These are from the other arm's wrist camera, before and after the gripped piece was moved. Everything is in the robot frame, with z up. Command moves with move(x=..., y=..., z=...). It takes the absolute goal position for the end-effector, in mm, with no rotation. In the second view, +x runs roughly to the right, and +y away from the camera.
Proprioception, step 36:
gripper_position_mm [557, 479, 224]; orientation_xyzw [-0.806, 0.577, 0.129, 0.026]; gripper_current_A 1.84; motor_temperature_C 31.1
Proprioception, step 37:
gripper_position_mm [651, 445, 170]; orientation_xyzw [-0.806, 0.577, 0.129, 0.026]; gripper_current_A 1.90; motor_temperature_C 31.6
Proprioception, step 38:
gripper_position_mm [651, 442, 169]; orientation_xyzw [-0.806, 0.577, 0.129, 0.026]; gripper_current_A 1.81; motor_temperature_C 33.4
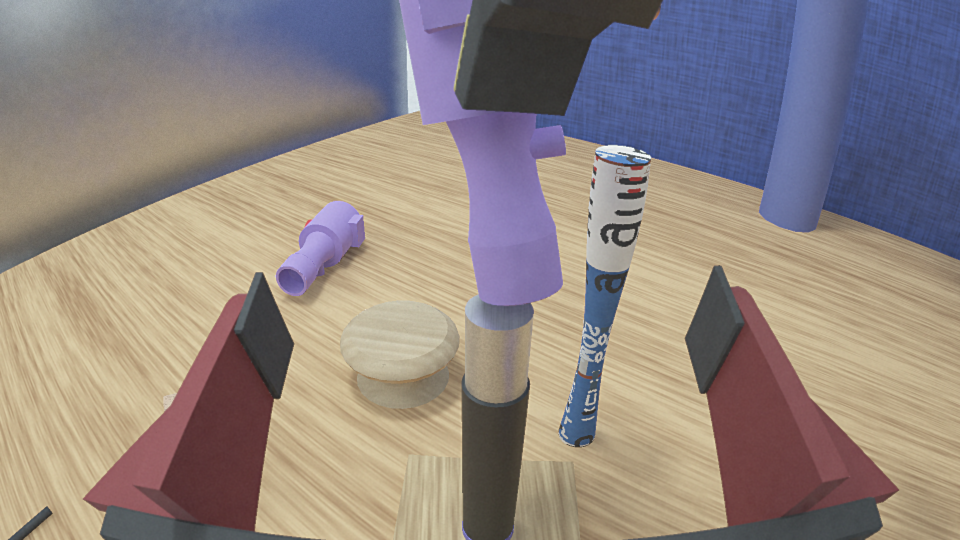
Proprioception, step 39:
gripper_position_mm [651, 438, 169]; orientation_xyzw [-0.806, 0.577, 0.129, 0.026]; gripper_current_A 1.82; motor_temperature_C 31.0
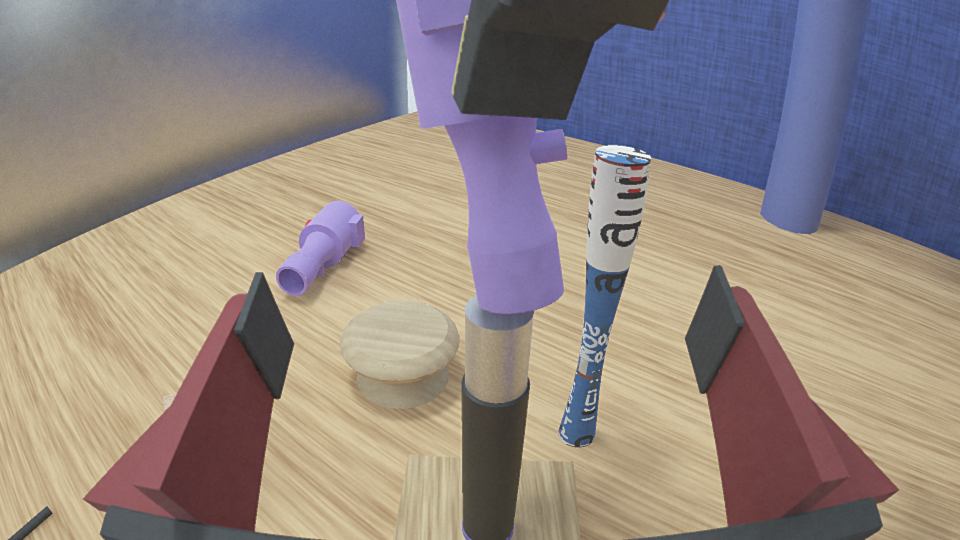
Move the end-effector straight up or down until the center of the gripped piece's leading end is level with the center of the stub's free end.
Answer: move(x=651, y=438, z=166)
